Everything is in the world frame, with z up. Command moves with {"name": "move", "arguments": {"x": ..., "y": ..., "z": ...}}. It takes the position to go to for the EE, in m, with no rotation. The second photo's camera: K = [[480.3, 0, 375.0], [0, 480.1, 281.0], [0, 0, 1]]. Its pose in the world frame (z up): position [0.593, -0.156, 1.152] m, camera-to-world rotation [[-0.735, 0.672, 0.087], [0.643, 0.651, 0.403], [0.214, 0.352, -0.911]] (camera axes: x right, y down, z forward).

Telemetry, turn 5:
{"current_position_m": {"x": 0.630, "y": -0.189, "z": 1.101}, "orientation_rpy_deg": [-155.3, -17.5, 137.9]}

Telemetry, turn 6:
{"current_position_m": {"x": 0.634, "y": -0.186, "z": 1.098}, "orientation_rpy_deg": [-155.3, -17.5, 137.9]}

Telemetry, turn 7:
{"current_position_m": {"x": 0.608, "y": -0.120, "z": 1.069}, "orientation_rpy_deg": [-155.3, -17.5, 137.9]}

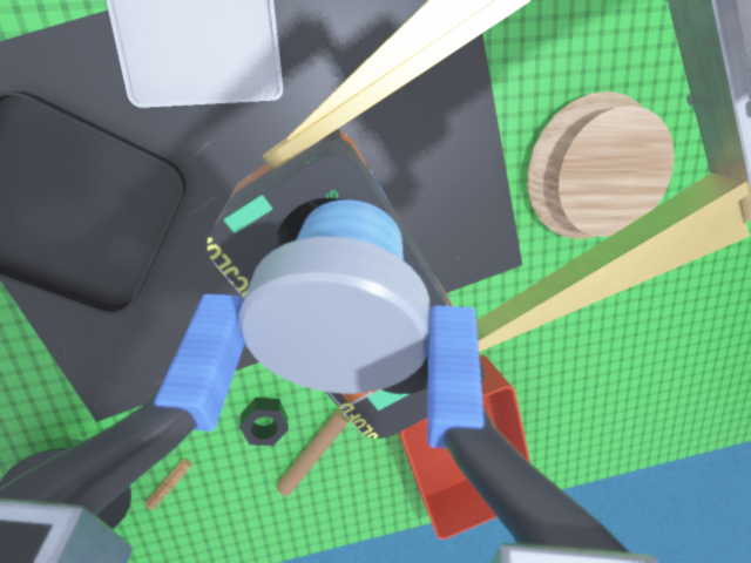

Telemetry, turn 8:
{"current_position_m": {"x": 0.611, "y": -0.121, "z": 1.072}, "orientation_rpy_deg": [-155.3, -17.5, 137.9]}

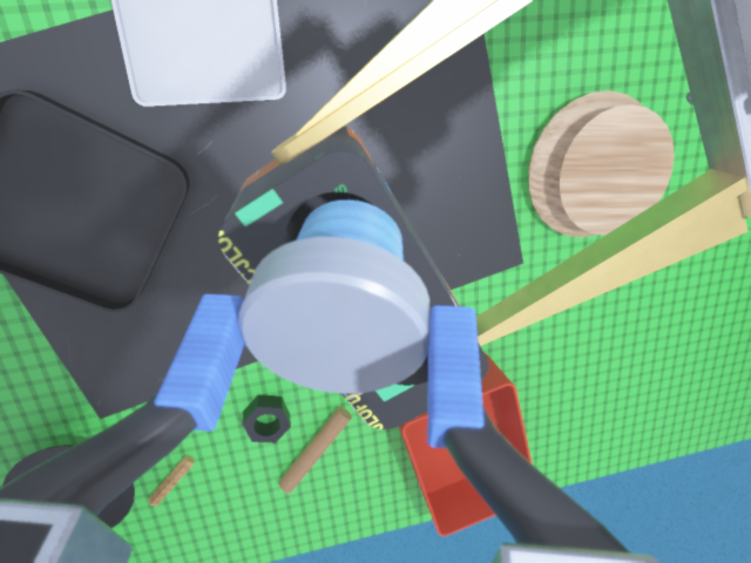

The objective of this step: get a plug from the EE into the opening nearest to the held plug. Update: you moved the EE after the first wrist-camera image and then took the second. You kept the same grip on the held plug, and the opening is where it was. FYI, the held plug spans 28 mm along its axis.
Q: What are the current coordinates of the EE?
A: {"x": 0.611, "y": -0.121, "z": 1.072}

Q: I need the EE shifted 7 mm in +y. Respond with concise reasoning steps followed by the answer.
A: Now at {"x": 0.611, "y": -0.121, "z": 1.072}
Move by {"x": 0.000, "y": 0.007, "z": 0.000}
x: 0.611 + 0.000 = 0.611
y: -0.121 + 0.007 = -0.114
z: 1.072 + 0.000 = 1.072
Final answer: {"name": "move", "arguments": {"x": 0.611, "y": -0.114, "z": 1.072}}

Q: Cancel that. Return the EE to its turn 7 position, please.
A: {"name": "move", "arguments": {"x": 0.608, "y": -0.120, "z": 1.069}}
